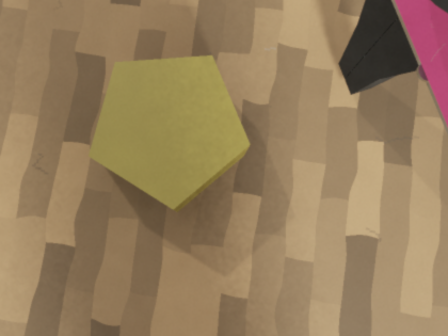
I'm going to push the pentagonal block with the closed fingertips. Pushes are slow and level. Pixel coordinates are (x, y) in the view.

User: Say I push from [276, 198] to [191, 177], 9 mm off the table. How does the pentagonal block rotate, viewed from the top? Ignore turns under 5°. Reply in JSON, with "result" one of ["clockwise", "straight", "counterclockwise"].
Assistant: {"result": "clockwise"}

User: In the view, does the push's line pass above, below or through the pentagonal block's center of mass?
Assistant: Below it

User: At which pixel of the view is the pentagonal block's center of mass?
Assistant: [170, 132]

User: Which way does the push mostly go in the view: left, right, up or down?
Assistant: left
